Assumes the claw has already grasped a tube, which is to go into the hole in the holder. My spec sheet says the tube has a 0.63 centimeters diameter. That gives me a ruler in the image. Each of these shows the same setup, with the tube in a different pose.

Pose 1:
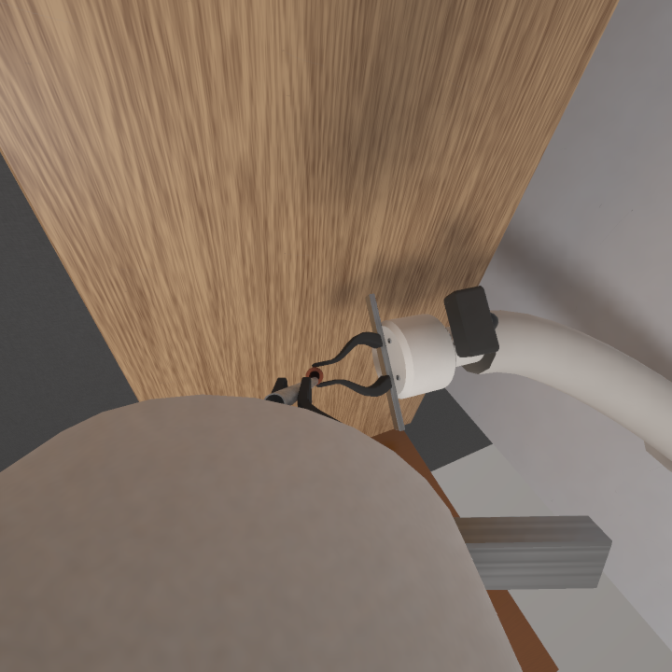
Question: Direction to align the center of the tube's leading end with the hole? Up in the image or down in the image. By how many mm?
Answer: 3.8 mm up
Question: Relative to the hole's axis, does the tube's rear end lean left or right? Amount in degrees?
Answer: 2° left
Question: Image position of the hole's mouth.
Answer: (314, 376)
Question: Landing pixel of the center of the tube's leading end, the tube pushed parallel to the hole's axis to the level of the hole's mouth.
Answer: (314, 380)
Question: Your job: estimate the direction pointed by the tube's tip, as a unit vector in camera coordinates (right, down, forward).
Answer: [0.00, 0.11, 0.99]
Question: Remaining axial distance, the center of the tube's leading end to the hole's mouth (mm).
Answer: Can't tell exactly when looking along the axis: about 0 to 19 mm. A side view would settle it.

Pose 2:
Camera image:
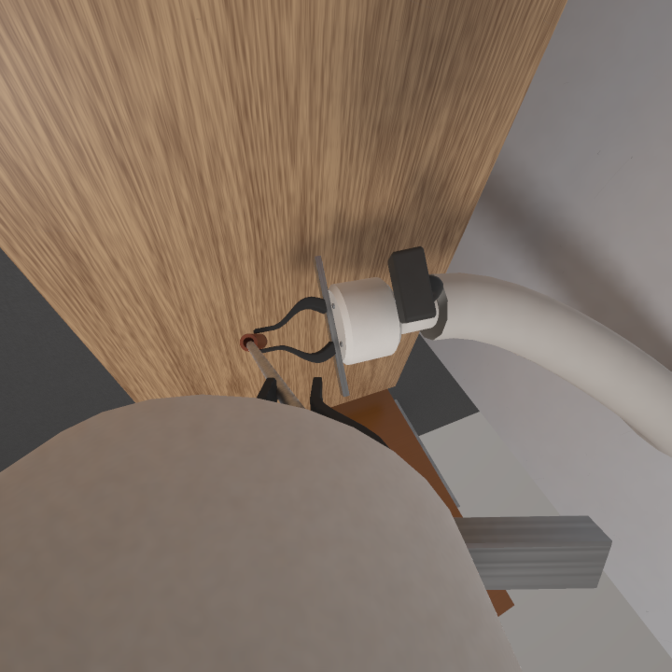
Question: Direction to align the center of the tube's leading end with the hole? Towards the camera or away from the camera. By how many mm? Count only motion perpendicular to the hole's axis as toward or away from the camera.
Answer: 3.5 mm away
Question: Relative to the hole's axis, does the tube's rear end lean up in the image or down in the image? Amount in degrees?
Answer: 11° down
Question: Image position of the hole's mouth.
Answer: (248, 342)
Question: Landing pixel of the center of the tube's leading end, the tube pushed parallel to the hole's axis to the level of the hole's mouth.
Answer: (253, 344)
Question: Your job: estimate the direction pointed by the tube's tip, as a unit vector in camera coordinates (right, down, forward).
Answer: [-0.39, -0.15, 0.91]
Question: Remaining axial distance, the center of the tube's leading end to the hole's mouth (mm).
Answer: Can't tell exactly from this far: about 0 to 25 mm. A closer look would help.

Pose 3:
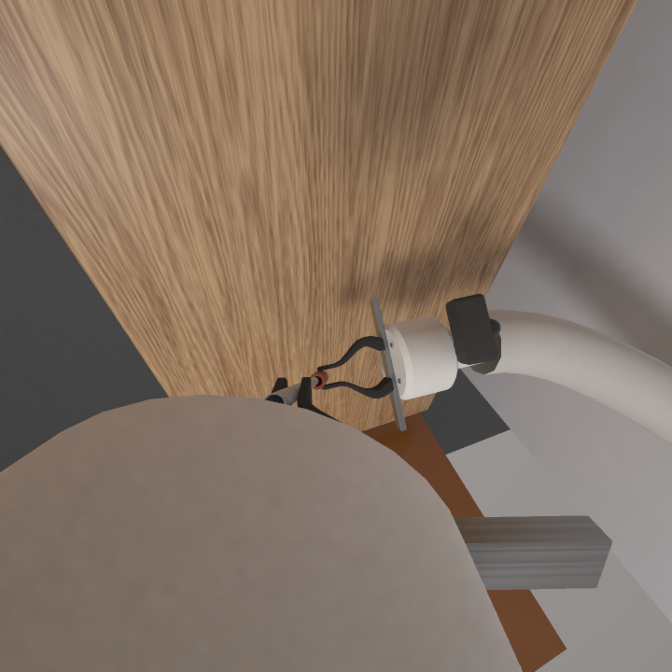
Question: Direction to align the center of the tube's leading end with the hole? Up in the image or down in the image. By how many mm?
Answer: 2.2 mm down
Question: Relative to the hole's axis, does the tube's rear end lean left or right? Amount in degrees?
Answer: 3° right
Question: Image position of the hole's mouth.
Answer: (317, 381)
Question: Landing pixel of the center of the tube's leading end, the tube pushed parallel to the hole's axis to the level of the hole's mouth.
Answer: (317, 378)
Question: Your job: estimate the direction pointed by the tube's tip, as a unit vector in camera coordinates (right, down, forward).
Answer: [0.00, 0.11, 0.99]
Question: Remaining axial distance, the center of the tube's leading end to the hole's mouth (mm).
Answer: Can't tell exactly when looking along the axis: about 10 to 36 mm. A side view would settle it.

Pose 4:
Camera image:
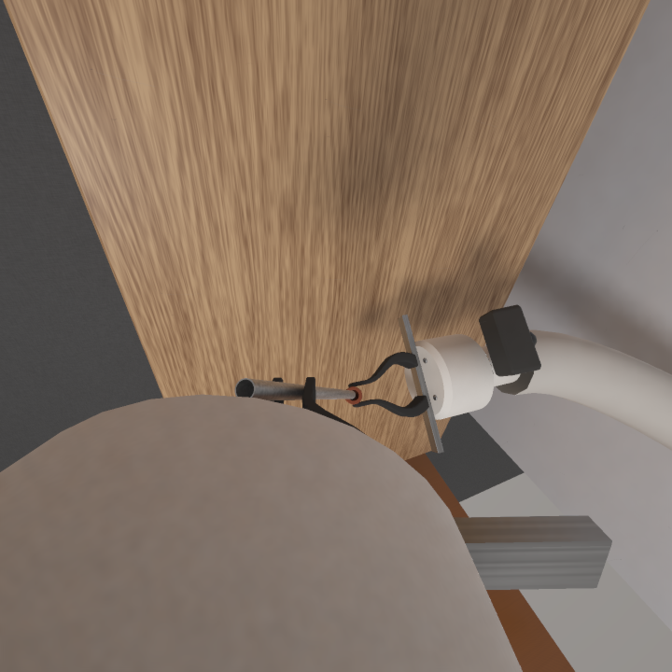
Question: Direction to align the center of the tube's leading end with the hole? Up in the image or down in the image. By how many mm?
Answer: 0.5 mm down
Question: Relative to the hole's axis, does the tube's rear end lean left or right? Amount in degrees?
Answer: 14° left
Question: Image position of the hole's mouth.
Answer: (353, 395)
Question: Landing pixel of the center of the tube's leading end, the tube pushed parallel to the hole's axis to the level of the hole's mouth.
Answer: (350, 394)
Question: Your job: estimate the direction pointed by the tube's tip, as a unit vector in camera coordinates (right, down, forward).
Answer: [0.25, 0.20, 0.95]
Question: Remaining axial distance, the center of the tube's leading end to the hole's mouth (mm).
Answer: Can't tell exactly when looking along the axis: about 3 to 28 mm. A side view would settle it.

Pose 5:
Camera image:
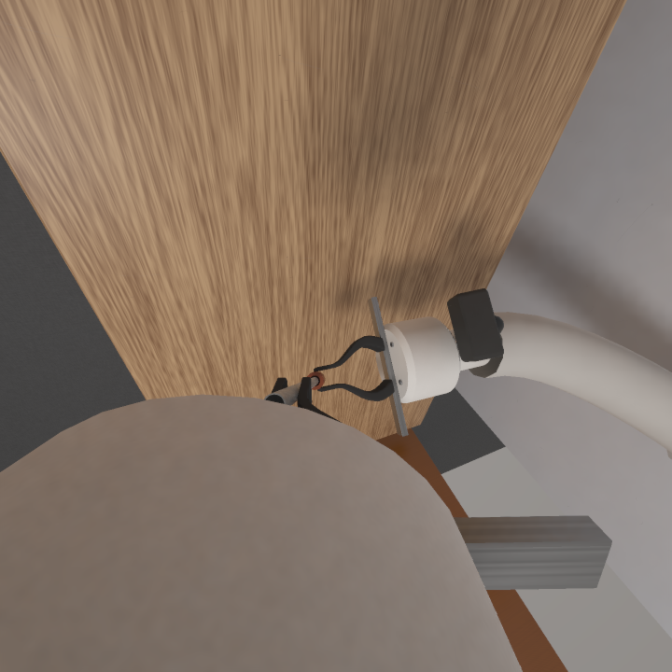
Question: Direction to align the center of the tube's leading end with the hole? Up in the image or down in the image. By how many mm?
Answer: 0.0 mm
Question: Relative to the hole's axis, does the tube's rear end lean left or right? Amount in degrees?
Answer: 0°
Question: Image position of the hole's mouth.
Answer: (314, 381)
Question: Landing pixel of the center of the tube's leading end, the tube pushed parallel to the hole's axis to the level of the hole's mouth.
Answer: (314, 381)
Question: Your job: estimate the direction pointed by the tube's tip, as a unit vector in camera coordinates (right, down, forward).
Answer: [0.00, 0.11, 0.99]
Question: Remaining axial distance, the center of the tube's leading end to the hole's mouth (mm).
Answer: Can't tell exactly when looking along the axis: about 0 to 19 mm. A side view would settle it.

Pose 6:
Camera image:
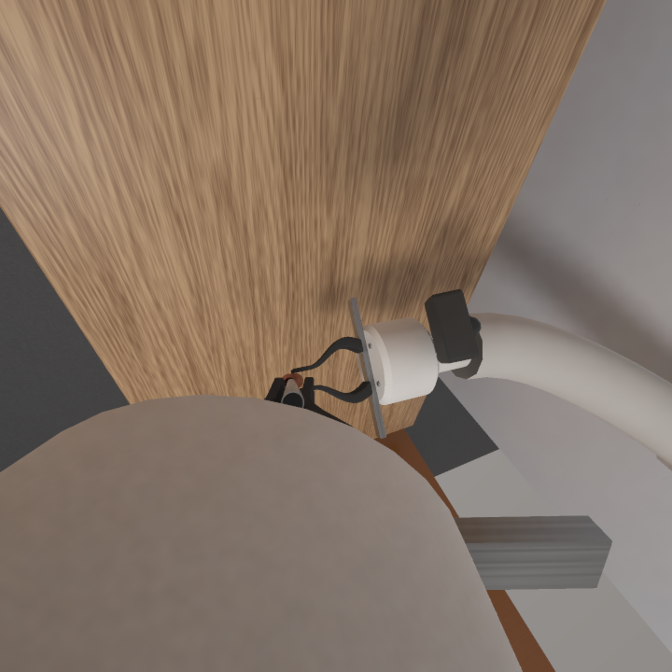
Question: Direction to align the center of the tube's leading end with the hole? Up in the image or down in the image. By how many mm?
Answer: 0.0 mm
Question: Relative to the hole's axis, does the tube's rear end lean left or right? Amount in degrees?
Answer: 9° right
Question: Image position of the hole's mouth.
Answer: (289, 382)
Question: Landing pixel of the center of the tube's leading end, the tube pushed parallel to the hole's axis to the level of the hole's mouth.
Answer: (291, 382)
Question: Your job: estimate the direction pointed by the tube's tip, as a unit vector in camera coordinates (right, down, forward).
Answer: [-0.15, 0.12, 0.98]
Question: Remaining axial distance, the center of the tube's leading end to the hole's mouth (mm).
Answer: Can't tell exactly when looking along the axis: about 0 to 18 mm. A side view would settle it.

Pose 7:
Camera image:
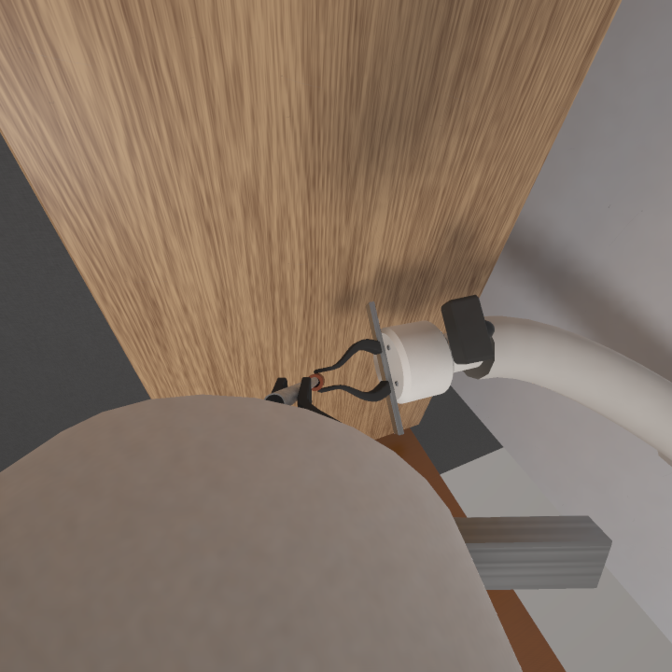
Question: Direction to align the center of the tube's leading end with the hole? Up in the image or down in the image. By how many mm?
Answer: 1.8 mm down
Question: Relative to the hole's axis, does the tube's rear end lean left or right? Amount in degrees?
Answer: 0°
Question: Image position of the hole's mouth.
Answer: (314, 382)
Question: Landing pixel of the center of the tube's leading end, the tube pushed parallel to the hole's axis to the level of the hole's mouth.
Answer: (315, 380)
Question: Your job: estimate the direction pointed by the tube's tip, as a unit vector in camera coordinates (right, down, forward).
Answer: [0.00, 0.11, 0.99]
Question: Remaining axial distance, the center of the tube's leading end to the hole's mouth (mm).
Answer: Can't tell exactly when looking along the axis: about 6 to 32 mm. A side view would settle it.

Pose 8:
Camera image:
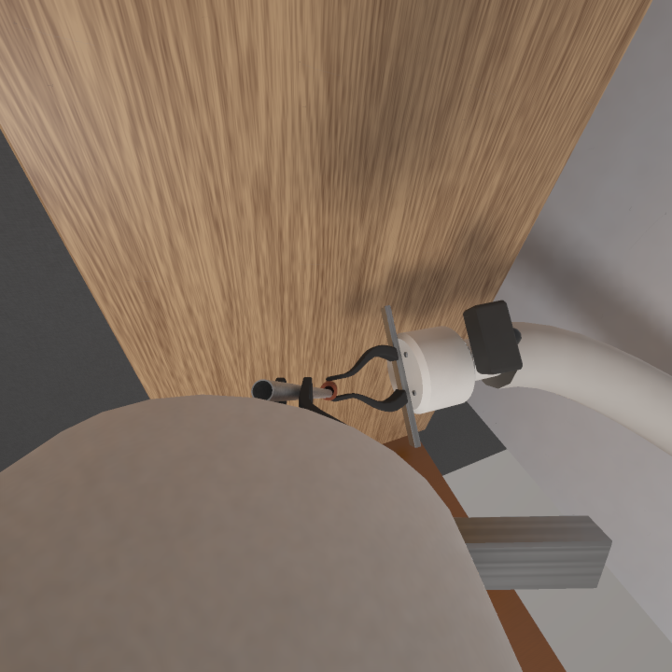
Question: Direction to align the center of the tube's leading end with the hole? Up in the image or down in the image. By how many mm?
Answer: 1.5 mm up
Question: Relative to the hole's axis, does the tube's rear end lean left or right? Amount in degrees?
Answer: 5° left
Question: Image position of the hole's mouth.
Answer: (328, 391)
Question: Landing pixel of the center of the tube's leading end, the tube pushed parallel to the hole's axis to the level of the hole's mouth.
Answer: (328, 393)
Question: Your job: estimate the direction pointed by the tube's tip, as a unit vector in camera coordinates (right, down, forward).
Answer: [0.09, 0.20, 0.98]
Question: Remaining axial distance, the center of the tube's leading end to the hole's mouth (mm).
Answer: Can't tell exactly when looking along the axis: about 0 to 17 mm. A side view would settle it.
